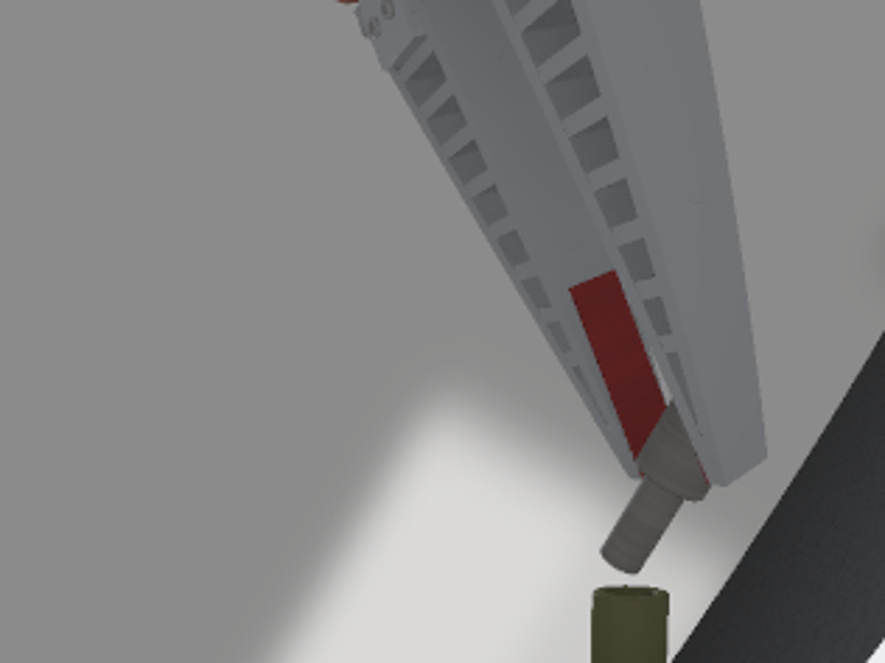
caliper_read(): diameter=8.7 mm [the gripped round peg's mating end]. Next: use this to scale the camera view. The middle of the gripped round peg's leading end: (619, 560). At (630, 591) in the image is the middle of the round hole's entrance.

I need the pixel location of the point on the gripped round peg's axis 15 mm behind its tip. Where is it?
(659, 496)
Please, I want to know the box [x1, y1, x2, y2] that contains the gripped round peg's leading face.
[599, 546, 639, 574]
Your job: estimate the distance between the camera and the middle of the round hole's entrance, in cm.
14.6 cm
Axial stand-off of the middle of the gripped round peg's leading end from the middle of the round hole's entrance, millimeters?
5.2 mm
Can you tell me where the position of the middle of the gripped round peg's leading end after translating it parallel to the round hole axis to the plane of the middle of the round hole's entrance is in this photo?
(619, 587)
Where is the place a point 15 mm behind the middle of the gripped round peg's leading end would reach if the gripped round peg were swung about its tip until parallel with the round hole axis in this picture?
(621, 482)
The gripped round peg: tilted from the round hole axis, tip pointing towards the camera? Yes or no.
no
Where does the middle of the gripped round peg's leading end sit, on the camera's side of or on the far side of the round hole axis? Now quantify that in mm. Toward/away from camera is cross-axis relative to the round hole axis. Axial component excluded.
Unclear from this view: somewhere between 2.0 mm to the far side and 15.0 mm to the far side. I'd look again from closer, or from another side.
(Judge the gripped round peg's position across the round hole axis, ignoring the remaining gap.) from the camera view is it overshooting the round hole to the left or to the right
to the left
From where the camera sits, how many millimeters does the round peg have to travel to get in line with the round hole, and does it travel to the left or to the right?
2.2 mm, to the right
